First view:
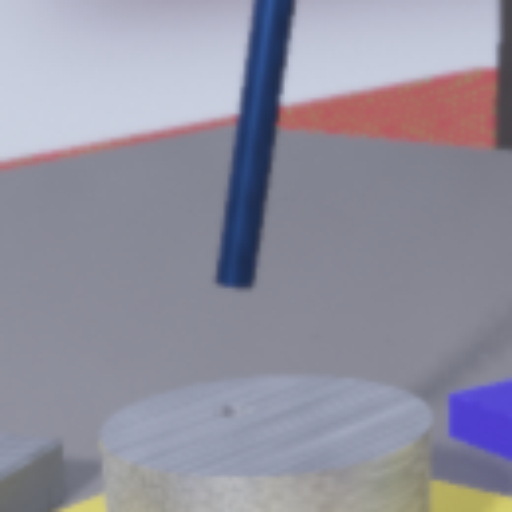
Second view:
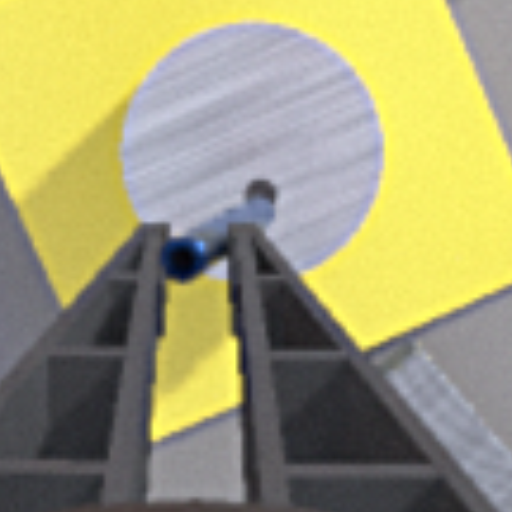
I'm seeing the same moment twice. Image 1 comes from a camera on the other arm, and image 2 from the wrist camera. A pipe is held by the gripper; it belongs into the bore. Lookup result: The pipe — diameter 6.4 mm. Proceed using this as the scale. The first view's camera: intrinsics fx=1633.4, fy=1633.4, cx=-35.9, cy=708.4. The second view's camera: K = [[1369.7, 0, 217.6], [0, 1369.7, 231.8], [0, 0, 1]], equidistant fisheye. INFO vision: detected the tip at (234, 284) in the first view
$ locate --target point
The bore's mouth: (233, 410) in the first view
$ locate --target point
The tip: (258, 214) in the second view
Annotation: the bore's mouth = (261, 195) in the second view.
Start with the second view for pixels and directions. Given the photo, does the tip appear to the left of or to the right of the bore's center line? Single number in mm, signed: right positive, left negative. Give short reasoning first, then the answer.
Tip at (258, 214), bore at (261, 195)
Gap along the axis ≈ 20.2 mm
Pushed straight in, it lands at (253, 202)
Its miss has a component of 7.3 px left
Scale that way ≈ 5.01 px/mm
Offset = 7.3 / 5.01 = 1.5 mm
Final answer: -1.5
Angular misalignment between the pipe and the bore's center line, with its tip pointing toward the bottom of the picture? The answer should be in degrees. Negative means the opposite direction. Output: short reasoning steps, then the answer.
Tip at (258, 214)
50 mm back along its center line: (212, 241)
If it were straight, that would be at (271, 252)
The difference has a component of 10.3 px toward the top of the picture
At about 6.65 px/mm, that's 10.3 / 6.65 = 1.5 mm
Its tail end leans asin(1.5 / 50) = 2° that way, so its tip points toward the bottom of the picture
Final answer: +2
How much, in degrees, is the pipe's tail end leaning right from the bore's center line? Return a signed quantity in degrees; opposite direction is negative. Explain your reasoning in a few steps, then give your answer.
Tip at (258, 214)
50 mm back along its center line: (212, 241)
If it were straight, that would be at (271, 252)
The difference has a component of 59.0 px left
At about 6.71 px/mm, that's 59.0 / 6.71 = 8.8 mm
Its tail end leans asin(8.8 / 50) = 10° that way, so its tip points right
Final answer: -10
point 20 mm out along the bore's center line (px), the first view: (229, 289)
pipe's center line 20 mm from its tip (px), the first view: (252, 154)
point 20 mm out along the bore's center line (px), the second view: (265, 206)
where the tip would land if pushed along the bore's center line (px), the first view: (238, 407)
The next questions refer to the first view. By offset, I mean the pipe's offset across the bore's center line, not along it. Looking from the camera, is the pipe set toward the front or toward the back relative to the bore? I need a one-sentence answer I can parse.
It is set toward the back.
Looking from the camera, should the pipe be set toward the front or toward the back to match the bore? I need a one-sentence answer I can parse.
It should be set toward the front.
